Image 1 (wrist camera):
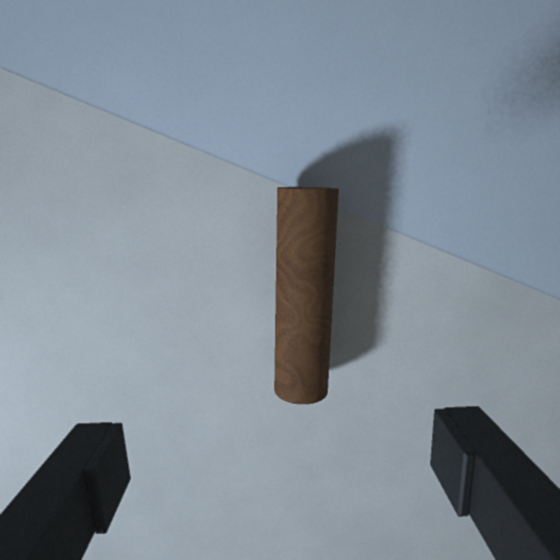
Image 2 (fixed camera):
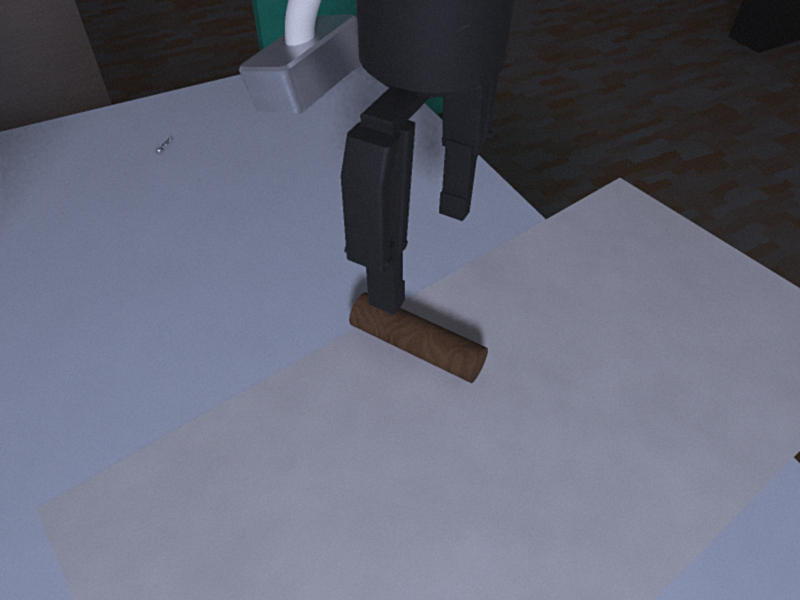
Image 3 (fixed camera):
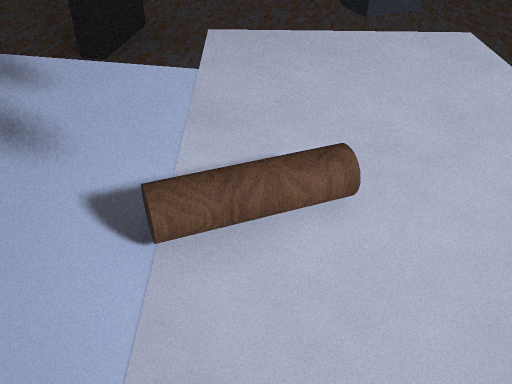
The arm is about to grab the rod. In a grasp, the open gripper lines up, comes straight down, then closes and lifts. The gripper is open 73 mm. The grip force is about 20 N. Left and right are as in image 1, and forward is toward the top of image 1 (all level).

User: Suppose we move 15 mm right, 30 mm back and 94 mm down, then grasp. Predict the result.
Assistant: It's held firmly, and lifts cleanly.

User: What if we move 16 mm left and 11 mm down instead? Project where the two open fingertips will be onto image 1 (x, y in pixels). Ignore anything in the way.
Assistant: [80, 424] and [357, 412]

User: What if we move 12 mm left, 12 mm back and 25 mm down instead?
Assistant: [118, 429] and [356, 419]
